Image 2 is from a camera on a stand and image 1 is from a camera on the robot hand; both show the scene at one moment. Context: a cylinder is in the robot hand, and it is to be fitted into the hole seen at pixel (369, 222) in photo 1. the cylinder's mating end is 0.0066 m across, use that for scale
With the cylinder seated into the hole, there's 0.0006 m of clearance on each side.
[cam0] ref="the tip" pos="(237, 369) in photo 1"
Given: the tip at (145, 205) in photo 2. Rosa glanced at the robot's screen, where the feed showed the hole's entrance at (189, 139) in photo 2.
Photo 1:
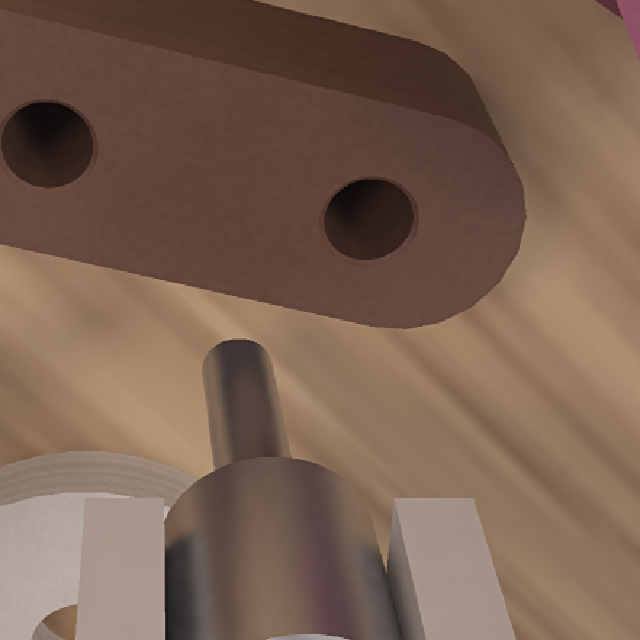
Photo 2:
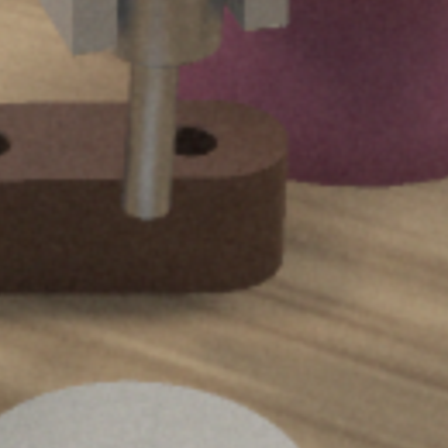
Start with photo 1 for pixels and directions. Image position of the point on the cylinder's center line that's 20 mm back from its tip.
(258, 495)
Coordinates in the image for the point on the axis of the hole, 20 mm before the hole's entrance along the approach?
(399, 335)
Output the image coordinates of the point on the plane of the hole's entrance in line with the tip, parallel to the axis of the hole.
(237, 367)
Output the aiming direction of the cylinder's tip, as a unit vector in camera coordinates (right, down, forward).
[-0.04, -0.54, 0.84]
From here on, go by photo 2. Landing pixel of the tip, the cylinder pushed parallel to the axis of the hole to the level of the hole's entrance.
(145, 206)
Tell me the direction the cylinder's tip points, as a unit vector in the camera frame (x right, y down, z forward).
[0.03, 0.88, 0.48]
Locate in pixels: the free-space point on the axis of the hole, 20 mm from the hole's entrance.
(192, 16)
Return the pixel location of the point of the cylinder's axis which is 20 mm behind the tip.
(153, 78)
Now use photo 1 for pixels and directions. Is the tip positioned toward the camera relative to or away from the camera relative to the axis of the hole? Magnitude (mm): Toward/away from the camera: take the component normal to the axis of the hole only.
away, 12.5 mm
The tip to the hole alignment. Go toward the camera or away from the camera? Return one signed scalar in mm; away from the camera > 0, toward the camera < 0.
-12.5
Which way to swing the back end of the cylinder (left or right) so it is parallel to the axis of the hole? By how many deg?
left, 2°
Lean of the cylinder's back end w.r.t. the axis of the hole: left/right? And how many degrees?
right, 2°
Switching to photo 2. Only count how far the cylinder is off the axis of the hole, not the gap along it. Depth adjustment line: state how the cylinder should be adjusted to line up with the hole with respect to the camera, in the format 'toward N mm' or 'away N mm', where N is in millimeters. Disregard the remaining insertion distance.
away 17.8 mm
